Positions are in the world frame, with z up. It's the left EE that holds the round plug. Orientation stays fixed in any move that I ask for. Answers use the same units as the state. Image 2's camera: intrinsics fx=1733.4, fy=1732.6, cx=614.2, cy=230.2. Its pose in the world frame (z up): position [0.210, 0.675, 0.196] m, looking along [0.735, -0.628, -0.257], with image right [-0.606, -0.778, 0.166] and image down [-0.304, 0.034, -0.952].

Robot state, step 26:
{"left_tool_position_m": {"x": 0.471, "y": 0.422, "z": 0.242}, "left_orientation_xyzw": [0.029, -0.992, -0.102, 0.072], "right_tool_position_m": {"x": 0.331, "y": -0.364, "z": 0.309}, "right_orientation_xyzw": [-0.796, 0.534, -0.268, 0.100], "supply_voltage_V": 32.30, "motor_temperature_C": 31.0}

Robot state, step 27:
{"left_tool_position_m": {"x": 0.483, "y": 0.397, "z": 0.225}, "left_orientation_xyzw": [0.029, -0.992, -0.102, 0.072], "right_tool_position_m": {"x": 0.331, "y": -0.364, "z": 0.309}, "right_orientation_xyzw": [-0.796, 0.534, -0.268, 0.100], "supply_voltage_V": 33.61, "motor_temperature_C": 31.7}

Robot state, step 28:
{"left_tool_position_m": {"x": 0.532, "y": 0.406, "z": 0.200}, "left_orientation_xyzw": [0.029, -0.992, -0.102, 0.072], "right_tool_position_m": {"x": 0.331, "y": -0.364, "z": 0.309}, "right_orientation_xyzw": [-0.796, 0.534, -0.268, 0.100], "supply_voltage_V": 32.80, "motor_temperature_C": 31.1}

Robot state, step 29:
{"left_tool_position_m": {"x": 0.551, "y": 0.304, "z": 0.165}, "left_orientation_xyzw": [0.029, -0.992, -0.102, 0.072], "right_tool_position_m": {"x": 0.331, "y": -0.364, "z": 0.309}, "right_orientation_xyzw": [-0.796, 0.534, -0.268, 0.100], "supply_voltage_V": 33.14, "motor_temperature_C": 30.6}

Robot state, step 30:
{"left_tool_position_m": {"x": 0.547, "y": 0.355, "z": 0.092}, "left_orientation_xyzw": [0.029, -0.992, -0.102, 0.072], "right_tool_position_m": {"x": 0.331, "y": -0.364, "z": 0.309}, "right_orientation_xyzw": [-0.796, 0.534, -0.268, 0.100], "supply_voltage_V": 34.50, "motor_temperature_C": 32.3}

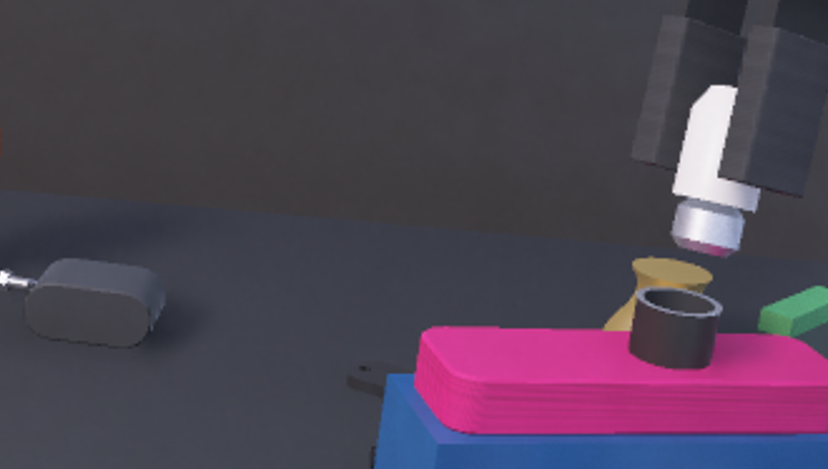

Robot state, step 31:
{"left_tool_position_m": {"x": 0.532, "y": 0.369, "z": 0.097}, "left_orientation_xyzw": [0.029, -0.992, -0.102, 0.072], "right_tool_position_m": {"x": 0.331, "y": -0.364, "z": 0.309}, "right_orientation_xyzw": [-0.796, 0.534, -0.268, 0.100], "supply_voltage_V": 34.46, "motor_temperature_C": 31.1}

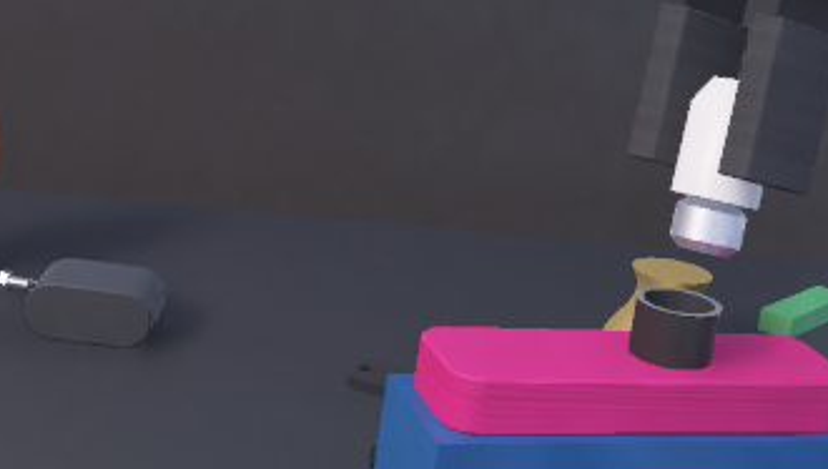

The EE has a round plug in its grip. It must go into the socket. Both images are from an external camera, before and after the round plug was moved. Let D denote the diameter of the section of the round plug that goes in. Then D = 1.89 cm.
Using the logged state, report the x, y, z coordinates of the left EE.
{"x": 0.532, "y": 0.369, "z": 0.097}
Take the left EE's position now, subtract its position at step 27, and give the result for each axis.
{"x": 0.049, "y": -0.028, "z": -0.128}
